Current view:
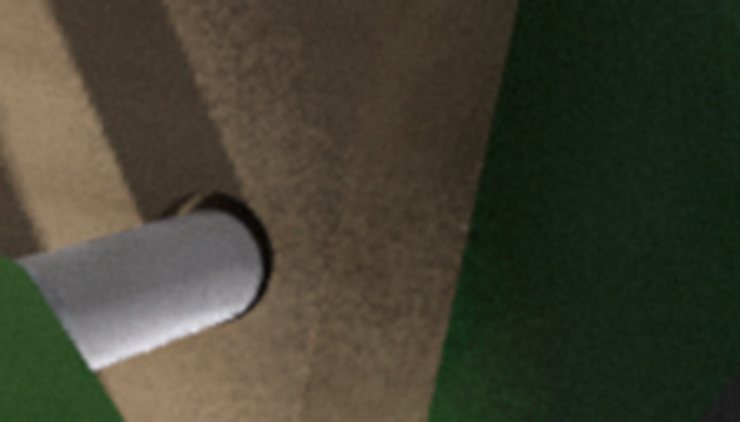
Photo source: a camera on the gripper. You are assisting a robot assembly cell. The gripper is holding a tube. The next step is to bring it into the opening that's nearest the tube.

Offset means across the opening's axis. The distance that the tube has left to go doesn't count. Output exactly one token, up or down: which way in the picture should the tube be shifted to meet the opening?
up
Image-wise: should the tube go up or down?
Up
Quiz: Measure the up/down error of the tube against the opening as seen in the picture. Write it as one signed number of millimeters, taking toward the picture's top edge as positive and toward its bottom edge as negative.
-0.7 mm
